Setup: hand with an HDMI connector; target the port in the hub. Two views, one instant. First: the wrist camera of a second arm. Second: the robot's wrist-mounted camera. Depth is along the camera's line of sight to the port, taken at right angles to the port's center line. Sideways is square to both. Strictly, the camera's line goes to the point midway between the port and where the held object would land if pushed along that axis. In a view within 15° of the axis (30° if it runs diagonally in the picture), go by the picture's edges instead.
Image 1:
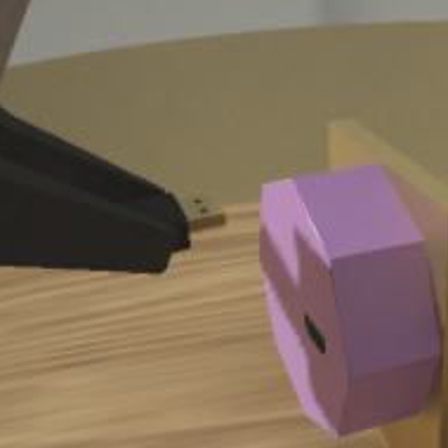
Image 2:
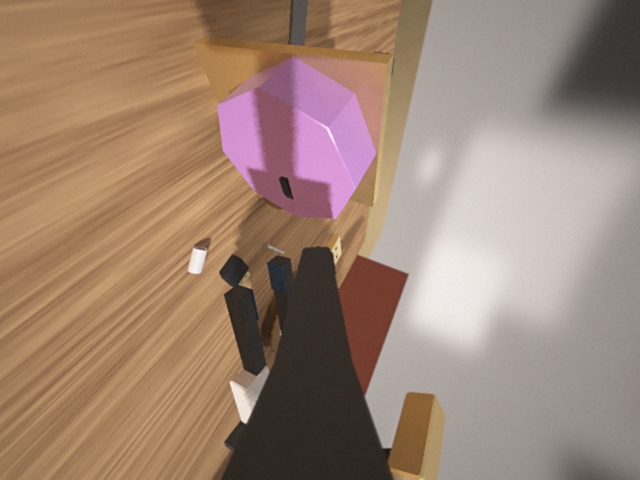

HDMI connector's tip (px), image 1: (219, 211)
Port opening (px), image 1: (314, 334)
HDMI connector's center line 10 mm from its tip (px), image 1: (176, 220)
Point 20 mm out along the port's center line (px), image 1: (240, 353)
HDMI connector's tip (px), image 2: (335, 242)
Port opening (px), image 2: (286, 187)
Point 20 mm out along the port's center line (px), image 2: (264, 216)
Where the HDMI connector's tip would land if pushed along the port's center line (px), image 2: (355, 207)
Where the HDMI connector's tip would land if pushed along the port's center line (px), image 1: (305, 194)
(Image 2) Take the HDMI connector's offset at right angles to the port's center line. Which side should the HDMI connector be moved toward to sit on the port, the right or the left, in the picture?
left
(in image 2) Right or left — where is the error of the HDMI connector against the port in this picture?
Right
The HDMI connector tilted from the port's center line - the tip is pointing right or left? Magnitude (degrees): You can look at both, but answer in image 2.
Left, 1°
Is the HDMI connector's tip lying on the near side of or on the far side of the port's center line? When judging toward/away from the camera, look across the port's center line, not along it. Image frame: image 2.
Near side
